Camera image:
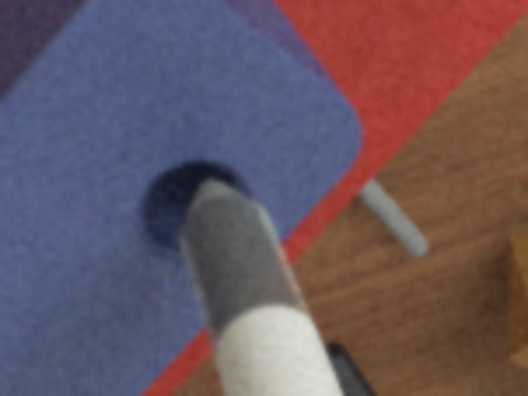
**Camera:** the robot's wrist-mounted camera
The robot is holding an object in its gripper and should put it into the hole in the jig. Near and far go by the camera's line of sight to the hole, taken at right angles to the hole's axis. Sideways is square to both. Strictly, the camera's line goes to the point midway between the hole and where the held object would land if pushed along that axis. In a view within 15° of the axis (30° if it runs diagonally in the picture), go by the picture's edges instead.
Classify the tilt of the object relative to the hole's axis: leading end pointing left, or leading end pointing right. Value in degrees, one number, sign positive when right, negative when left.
3.5
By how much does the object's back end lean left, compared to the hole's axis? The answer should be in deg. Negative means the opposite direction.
3.5
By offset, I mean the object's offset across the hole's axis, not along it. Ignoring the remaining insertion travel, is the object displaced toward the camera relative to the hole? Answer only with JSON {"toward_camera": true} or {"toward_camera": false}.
{"toward_camera": true}
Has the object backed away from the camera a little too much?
No
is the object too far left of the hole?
no
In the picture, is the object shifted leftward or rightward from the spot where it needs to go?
It's shifted rightward.
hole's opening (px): (193, 212)
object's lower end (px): (209, 189)
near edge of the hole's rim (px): (175, 173)
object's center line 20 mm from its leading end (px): (241, 279)
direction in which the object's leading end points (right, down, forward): [-0.22, -0.46, 0.86]
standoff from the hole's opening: 0 mm
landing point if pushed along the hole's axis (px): (209, 188)
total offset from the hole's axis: 4 mm
